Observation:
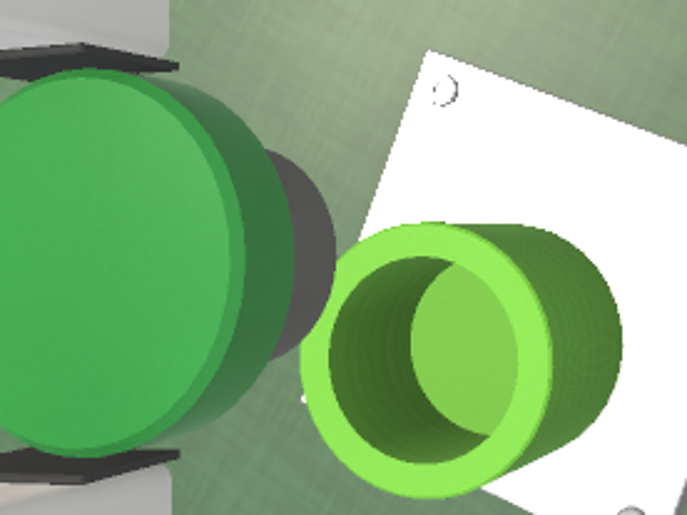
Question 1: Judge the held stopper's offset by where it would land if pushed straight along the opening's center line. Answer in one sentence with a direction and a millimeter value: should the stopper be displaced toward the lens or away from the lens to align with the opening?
It should be displaced 7.9 mm toward the lens.
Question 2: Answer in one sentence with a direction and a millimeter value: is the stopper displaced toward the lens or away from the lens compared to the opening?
It is displaced 7.9 mm away from the lens.
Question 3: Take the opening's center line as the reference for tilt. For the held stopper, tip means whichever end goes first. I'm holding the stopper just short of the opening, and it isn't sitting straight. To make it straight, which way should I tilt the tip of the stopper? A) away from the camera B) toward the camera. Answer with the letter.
A
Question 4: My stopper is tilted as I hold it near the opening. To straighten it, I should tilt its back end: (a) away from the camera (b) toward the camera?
b
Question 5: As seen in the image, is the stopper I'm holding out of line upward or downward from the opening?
upward
